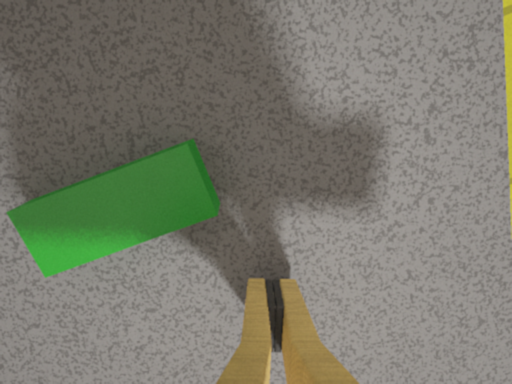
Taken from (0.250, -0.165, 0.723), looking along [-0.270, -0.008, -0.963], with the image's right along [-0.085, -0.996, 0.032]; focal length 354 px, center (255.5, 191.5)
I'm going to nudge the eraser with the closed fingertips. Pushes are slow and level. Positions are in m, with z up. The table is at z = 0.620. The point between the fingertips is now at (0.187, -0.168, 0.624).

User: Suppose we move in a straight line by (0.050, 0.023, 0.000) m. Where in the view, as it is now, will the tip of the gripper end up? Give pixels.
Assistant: (173, 149)

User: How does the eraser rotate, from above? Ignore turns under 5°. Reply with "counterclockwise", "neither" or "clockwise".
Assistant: counterclockwise
